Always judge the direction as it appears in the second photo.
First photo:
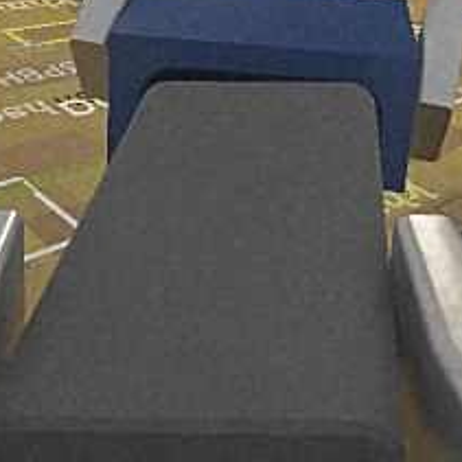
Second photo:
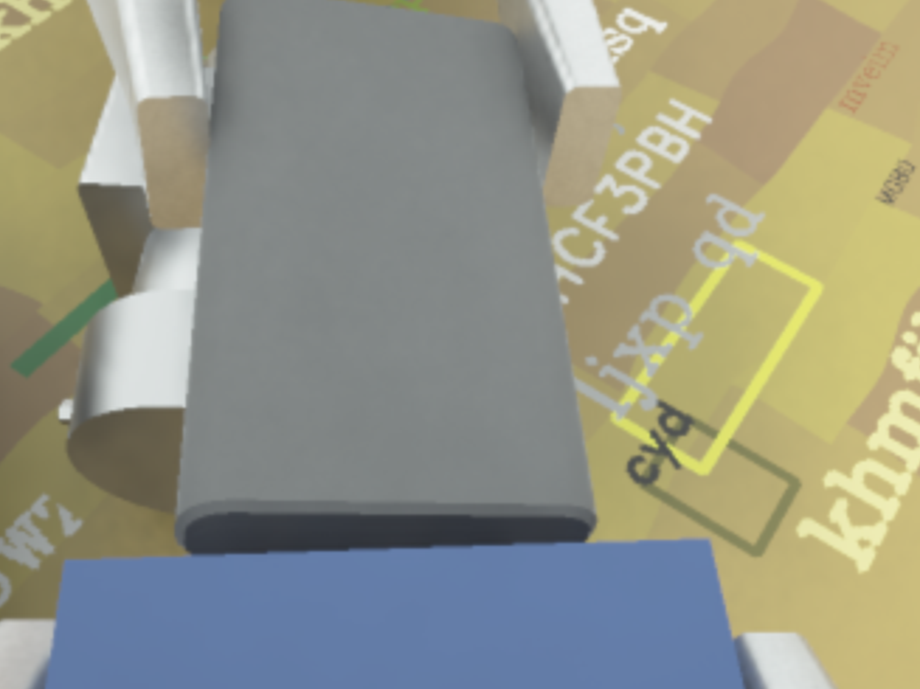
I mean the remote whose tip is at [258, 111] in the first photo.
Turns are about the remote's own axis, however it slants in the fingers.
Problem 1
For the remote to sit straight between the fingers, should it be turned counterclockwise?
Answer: Yes
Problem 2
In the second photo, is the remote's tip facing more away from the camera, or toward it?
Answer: Toward
